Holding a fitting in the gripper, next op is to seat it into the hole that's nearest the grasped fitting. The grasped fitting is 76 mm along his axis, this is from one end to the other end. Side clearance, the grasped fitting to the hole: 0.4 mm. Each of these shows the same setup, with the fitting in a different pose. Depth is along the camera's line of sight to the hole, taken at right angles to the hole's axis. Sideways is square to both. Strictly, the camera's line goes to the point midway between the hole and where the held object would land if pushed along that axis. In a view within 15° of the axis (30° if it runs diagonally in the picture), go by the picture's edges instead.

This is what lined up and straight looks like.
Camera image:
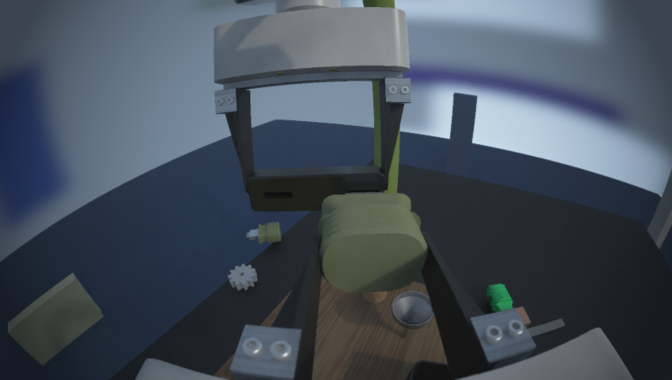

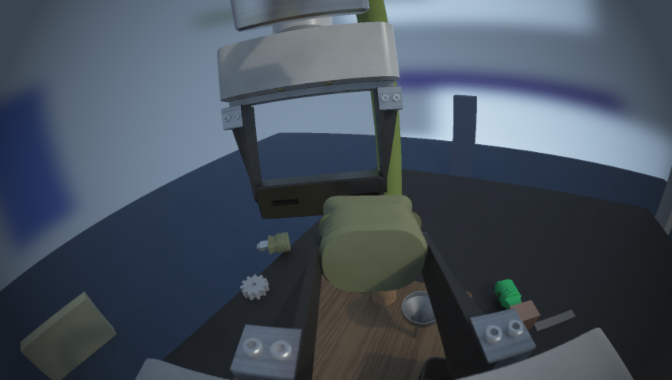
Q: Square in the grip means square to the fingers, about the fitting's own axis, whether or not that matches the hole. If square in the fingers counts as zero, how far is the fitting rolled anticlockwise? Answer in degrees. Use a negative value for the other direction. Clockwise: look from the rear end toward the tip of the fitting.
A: 0
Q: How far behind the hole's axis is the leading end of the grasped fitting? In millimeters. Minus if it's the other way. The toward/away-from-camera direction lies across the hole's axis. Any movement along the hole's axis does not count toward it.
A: -4
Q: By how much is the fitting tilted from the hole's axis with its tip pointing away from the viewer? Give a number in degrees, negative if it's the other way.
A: 1
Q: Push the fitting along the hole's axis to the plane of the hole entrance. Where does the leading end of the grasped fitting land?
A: (364,191)

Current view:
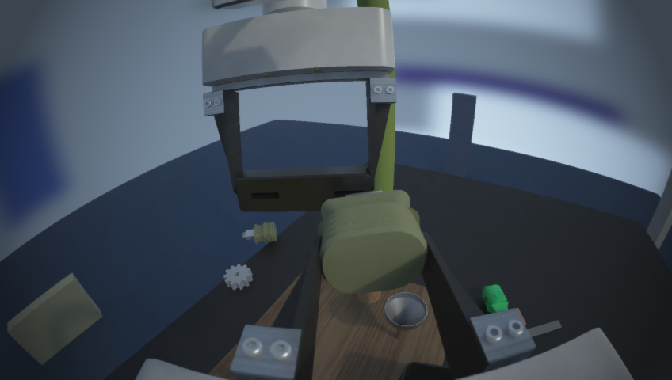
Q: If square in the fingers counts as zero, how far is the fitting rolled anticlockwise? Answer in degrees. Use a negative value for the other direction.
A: 7
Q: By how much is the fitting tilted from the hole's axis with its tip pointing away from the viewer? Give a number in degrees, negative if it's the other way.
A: 0
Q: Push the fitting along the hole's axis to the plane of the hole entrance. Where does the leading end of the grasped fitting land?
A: (363,193)

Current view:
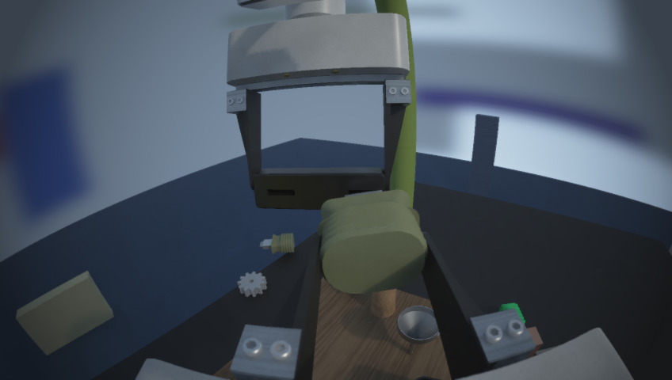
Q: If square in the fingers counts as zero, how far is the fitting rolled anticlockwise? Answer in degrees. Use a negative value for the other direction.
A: 7
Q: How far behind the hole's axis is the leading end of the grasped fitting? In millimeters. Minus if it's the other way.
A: 0
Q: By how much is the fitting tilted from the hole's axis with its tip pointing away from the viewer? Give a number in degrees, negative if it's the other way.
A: -5
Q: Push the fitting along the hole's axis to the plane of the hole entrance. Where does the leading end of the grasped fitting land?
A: (363,192)

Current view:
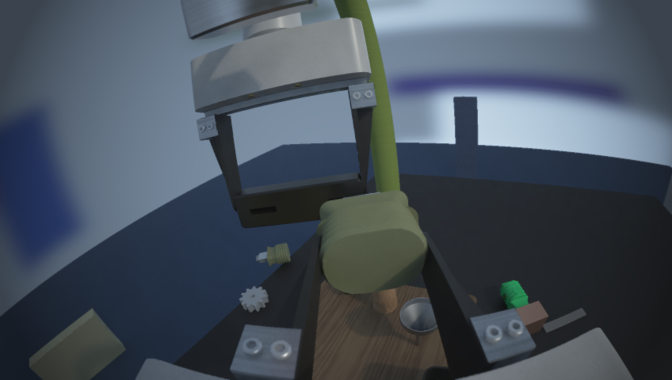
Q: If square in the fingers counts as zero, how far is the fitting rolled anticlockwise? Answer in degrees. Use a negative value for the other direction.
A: 8
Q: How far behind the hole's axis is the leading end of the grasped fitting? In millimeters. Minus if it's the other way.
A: -3
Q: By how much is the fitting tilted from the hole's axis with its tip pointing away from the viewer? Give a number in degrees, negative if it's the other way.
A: -2
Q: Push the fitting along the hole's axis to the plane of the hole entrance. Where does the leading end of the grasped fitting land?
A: (360,195)

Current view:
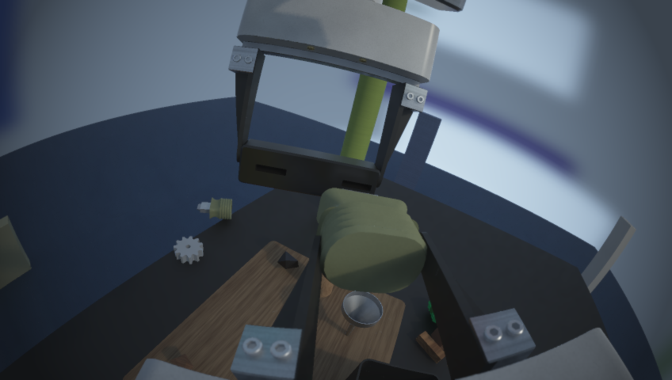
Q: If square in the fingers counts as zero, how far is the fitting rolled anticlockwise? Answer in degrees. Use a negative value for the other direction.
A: -15
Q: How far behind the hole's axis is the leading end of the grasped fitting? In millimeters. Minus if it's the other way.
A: 2
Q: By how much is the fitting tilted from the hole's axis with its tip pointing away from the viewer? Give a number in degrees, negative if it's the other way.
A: 2
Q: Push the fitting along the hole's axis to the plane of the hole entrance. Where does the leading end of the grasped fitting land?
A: (355,189)

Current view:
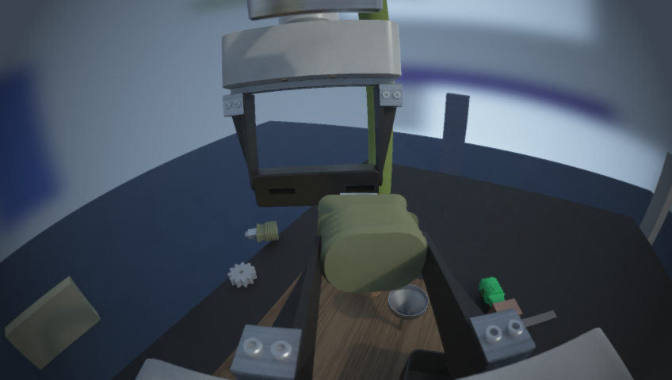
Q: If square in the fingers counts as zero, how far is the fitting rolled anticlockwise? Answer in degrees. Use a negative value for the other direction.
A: -3
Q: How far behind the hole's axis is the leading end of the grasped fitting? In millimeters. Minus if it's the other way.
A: -4
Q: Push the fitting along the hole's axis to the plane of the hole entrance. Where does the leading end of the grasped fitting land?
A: (355,184)

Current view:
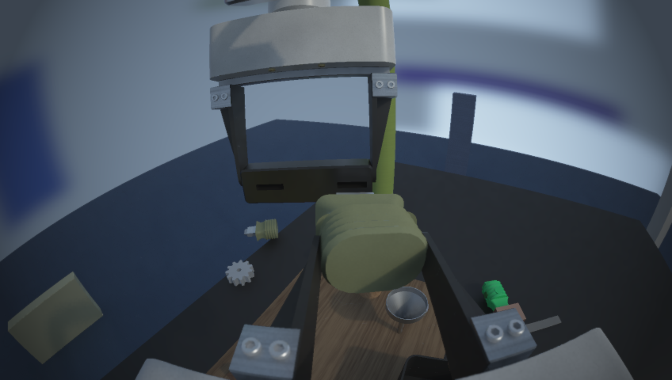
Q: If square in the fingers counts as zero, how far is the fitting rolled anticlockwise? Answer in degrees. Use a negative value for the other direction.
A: -4
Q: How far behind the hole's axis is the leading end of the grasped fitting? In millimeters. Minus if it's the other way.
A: 3
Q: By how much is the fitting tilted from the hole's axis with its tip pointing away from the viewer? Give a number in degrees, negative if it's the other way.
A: -1
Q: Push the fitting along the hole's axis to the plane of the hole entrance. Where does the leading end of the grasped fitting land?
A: (352,188)
